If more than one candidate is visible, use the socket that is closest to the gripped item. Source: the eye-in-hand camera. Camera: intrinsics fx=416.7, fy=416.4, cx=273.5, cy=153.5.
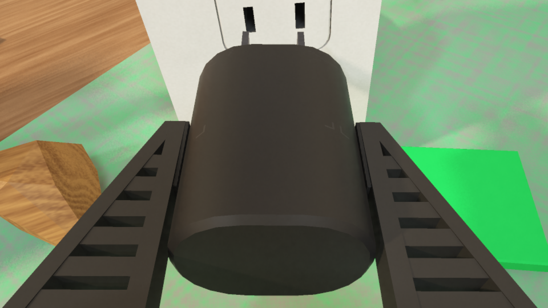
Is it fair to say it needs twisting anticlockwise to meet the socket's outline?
Yes
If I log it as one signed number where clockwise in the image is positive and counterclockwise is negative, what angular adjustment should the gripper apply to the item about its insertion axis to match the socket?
-5°
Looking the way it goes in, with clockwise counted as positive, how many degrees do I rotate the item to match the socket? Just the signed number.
-5
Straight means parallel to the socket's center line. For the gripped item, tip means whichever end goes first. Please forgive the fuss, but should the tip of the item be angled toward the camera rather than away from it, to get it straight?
Yes
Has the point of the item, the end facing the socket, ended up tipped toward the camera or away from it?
Away from it
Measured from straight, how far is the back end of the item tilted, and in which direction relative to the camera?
2°, toward the camera
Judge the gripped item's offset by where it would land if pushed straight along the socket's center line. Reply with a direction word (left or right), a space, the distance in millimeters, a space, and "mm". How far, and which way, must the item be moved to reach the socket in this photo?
right 1 mm
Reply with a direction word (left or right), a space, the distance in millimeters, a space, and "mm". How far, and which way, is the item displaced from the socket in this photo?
left 1 mm
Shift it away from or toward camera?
Toward
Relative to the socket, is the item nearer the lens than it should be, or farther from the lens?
Farther
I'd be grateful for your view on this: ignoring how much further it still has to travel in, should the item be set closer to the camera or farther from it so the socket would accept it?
closer
